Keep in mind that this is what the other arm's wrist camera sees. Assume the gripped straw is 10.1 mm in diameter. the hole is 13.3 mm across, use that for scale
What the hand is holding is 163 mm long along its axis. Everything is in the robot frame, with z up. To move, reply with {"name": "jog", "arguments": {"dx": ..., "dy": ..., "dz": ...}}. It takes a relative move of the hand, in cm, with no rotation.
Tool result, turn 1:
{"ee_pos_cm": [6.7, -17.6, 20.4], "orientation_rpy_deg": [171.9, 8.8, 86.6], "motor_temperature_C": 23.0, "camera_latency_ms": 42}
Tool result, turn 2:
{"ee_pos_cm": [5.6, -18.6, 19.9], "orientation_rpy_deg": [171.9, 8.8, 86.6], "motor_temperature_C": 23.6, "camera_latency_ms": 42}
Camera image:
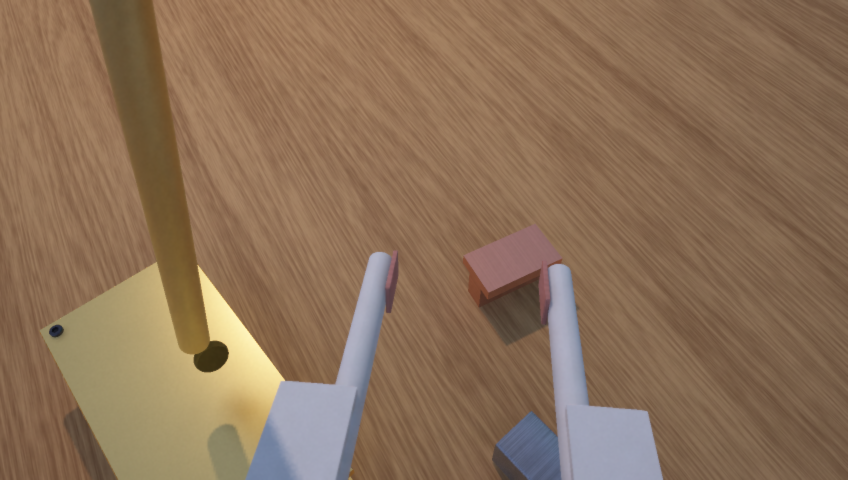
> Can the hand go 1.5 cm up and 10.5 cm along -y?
{"name": "jog", "arguments": {"dx": 0.0, "dy": -10.5, "dz": 1.5}}
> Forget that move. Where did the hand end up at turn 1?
[6.7, -17.6, 20.4]
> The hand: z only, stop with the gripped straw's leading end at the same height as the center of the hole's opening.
{"name": "jog", "arguments": {"dx": 0.0, "dy": 0.0, "dz": -2.9}}
